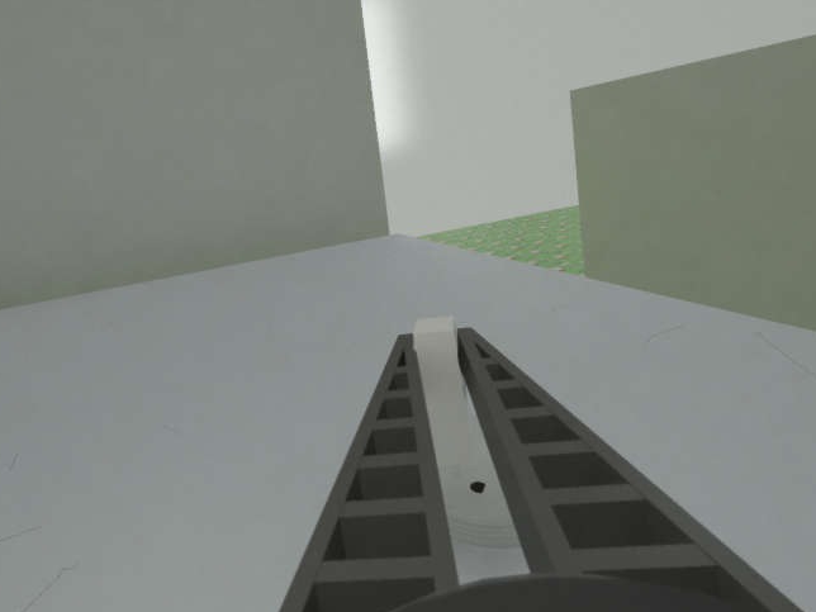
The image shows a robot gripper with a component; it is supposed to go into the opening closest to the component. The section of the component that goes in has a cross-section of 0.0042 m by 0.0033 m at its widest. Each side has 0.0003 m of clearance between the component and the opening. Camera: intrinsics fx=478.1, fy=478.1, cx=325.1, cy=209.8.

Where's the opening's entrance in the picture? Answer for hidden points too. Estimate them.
(478, 487)

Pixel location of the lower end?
(458, 473)

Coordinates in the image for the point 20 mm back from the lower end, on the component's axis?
(447, 406)

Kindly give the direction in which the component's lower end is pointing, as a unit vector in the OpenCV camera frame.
[0.18, 0.98, 0.08]

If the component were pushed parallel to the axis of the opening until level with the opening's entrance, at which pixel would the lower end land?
(460, 493)

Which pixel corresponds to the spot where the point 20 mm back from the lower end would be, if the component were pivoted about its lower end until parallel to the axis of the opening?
(451, 406)

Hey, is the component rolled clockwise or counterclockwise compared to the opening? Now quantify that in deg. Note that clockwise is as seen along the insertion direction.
Hard to tell from this view: probably between 3° clockwise and 27° counterclockwise. I'd look again from closer, or from another side.

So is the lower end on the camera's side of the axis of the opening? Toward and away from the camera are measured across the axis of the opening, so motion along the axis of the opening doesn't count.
Yes

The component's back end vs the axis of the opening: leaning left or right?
Left

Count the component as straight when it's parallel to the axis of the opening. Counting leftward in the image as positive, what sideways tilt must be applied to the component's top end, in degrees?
-3°
